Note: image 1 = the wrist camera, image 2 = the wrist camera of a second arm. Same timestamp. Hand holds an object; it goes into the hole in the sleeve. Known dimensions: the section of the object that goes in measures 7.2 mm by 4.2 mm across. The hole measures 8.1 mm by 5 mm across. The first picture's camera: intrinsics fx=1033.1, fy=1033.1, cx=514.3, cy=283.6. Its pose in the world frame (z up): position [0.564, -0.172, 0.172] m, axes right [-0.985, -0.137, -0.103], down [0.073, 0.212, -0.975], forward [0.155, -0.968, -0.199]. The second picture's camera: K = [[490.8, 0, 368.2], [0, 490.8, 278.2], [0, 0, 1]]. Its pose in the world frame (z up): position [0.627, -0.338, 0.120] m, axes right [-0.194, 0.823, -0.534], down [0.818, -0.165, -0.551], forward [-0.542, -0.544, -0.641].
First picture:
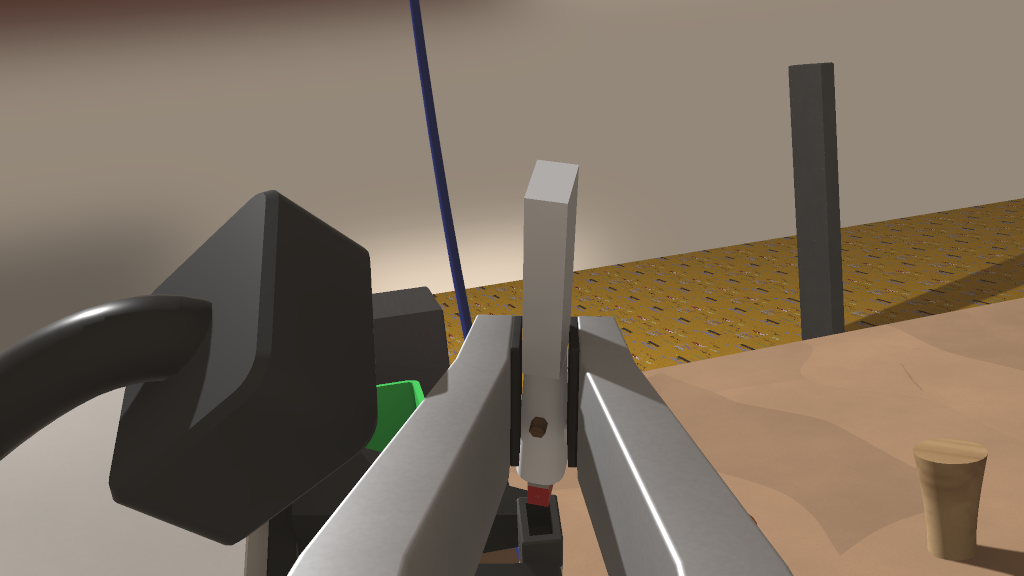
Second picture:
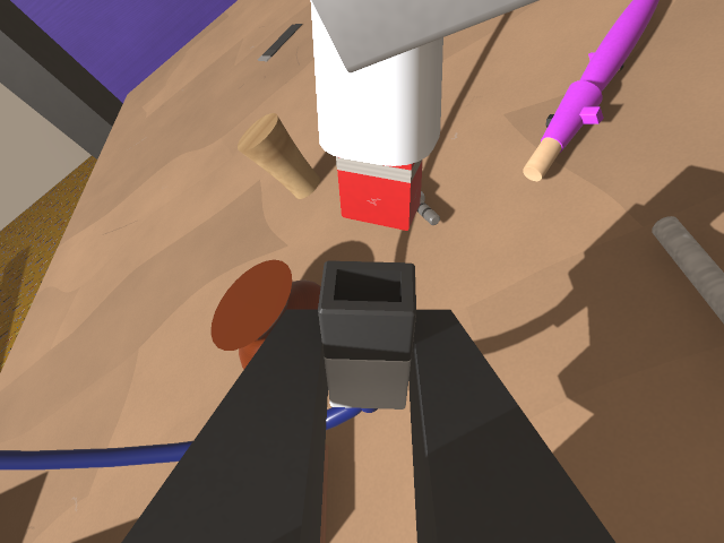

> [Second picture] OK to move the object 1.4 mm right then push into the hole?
Not yet. That move goes the wrong way. Twist the object 17 deg counterclockwise, as seen from its tail end. Shift the object 1.4 mm left. Then guide it straight in.
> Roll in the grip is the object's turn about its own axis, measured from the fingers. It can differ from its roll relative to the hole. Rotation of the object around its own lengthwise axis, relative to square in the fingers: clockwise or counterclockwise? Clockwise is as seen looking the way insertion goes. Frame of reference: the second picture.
clockwise
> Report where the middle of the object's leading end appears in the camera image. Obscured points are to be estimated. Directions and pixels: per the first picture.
[541, 491]
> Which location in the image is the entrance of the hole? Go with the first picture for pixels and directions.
[539, 518]
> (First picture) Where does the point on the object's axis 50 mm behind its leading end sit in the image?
[547, 307]
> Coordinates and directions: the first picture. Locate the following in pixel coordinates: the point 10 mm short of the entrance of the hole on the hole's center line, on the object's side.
[539, 489]
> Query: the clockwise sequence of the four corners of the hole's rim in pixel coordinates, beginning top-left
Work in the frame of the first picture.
[525, 503], [549, 500], [554, 533], [529, 536]
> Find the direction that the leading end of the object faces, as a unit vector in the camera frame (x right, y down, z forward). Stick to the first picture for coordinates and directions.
[0.00, 0.75, 0.66]
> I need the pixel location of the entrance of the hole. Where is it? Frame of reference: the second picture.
[368, 285]
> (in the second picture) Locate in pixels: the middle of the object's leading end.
[381, 212]
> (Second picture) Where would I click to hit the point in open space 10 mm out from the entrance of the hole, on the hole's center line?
[368, 223]
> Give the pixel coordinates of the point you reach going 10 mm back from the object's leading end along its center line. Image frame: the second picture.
[379, 125]
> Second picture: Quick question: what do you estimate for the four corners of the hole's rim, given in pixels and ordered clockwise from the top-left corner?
[336, 268], [401, 270], [401, 302], [333, 300]
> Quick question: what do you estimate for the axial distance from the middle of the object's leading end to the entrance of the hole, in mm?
11.4 mm
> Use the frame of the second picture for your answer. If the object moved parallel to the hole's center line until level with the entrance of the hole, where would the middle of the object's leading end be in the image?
[379, 283]
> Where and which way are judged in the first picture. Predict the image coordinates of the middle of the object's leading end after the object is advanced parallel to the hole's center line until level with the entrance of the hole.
[541, 523]
